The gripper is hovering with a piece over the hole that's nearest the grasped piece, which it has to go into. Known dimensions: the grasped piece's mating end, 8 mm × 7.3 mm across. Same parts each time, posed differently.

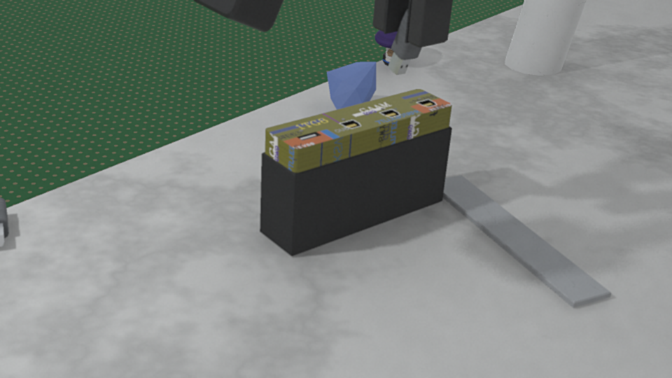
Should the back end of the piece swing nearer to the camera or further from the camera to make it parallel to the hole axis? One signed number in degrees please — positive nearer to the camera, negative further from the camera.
-14.5
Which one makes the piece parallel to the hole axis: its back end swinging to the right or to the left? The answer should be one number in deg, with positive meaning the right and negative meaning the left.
-13.7
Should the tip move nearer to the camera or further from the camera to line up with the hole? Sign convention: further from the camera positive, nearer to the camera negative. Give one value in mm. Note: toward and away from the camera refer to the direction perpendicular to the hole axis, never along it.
-1.1
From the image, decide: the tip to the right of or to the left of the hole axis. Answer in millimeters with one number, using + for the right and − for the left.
+1.3
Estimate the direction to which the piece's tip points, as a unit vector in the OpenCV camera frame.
[-0.27, 0.69, 0.67]
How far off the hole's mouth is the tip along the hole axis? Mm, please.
24.9 mm

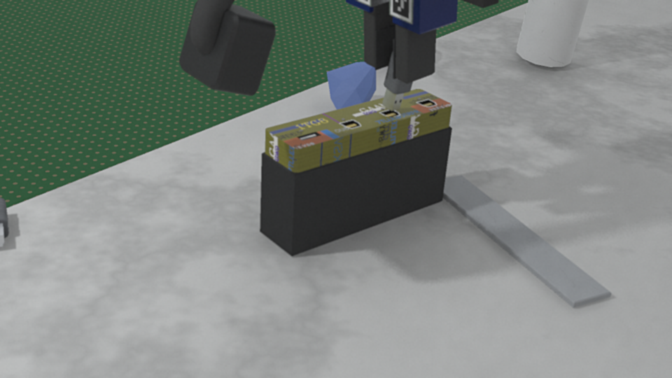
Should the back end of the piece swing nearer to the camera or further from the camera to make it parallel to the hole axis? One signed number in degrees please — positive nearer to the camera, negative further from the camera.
-6.2
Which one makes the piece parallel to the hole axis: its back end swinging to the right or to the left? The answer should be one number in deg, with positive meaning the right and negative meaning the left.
-8.9
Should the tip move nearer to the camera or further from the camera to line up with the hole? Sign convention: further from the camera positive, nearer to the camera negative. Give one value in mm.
-1.5
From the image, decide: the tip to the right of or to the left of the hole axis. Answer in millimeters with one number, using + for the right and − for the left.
+0.1
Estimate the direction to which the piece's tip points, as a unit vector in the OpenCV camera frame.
[-0.20, 0.80, 0.57]
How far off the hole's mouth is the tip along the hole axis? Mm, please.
3.3 mm
